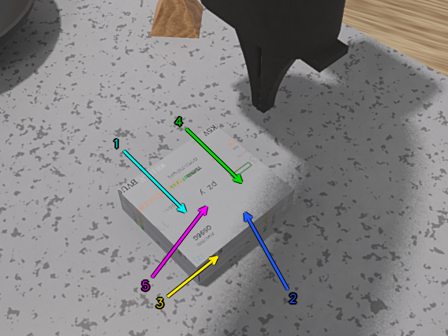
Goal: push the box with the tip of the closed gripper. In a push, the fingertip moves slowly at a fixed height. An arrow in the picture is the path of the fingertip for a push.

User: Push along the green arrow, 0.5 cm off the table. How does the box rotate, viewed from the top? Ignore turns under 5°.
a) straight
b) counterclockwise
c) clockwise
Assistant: c
